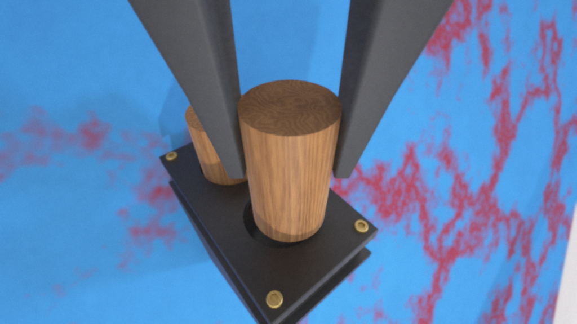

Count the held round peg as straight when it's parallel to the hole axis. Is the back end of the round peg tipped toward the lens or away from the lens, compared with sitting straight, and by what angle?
Away from the lens, 2°
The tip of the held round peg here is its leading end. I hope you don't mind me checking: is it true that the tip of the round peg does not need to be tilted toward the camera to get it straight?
Yes
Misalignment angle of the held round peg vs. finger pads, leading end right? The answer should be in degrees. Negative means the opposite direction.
0
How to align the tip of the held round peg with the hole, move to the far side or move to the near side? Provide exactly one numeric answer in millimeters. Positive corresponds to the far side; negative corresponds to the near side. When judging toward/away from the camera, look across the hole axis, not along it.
-0.3
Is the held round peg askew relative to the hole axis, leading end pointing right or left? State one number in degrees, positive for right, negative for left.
0
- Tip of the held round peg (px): (289, 210)
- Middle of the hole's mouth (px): (280, 213)
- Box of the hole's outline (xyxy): [243, 184, 317, 248]
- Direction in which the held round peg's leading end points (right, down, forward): [0.00, 0.72, 0.70]
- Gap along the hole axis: 2.1 mm
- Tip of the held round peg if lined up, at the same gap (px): (280, 210)
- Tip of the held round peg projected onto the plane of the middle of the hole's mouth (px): (289, 212)
